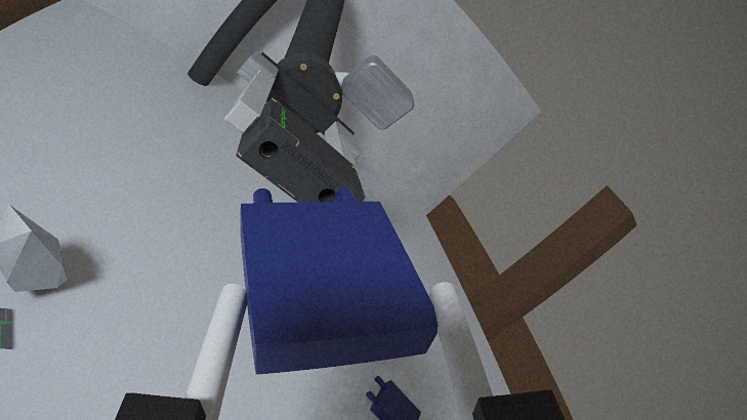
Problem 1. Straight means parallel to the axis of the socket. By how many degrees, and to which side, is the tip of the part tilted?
7° to the left
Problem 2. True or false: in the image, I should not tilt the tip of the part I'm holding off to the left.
True
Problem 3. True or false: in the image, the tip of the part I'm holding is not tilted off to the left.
False
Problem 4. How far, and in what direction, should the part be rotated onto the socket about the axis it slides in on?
37 degrees clockwise
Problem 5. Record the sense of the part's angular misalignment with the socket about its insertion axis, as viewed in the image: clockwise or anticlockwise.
anticlockwise
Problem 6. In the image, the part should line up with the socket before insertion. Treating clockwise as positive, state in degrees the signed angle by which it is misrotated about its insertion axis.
-37°
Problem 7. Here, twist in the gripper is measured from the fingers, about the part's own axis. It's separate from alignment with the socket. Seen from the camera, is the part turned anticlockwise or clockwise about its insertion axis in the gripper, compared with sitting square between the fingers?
Clockwise
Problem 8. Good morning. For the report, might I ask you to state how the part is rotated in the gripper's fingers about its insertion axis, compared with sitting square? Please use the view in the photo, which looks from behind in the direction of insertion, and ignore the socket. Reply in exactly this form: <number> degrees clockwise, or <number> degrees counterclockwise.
10 degrees clockwise
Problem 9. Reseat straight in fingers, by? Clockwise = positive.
-10°
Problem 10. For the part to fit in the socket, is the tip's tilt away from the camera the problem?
No
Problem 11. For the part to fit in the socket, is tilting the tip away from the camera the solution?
Yes
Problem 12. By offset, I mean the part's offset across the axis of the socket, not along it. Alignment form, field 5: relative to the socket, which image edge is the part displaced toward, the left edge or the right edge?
Right edge
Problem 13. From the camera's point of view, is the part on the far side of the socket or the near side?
The far side
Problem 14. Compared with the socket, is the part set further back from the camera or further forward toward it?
Further back
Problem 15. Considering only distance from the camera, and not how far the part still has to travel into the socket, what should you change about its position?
Move it closer to the camera
